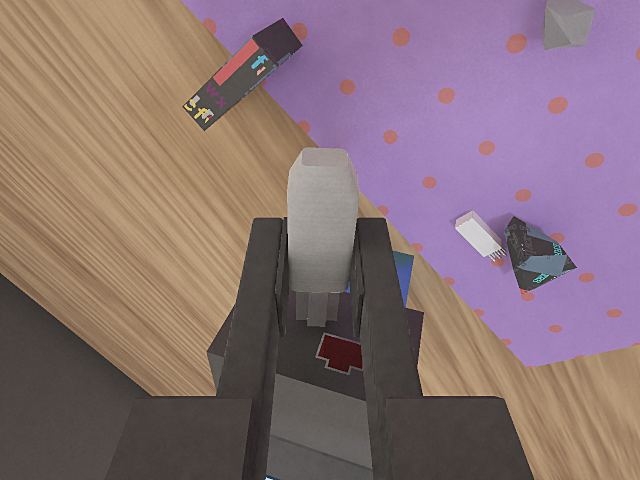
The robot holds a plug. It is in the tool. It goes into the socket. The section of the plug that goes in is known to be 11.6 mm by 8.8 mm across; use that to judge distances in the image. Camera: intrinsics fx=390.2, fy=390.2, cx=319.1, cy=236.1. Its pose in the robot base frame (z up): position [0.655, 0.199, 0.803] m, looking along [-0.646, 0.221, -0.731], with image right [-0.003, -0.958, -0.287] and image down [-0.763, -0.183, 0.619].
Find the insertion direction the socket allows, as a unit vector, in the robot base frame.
[-1.00, 0.06, 0.00]
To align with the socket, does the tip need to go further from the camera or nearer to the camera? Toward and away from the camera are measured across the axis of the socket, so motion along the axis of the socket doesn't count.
nearer
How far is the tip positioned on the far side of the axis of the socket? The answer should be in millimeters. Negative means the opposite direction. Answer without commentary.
10.4
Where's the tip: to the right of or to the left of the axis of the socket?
left
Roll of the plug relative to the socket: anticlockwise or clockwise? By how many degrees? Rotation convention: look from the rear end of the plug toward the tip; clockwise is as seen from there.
anticlockwise, 17°
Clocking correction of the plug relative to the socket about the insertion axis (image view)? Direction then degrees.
CW 17 deg
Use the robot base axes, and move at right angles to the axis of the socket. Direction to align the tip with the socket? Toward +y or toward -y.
-y
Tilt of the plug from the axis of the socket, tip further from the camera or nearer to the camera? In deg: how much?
nearer, 1°
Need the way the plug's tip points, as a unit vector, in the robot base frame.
[-1.00, 0.04, 0.02]
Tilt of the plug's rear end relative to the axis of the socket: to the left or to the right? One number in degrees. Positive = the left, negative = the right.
1
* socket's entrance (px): (342,351)
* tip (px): (316,311)
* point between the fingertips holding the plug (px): (319,239)
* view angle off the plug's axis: 39°
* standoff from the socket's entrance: 2.4 mm
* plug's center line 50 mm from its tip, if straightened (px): (327,160)
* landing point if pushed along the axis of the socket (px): (316,316)
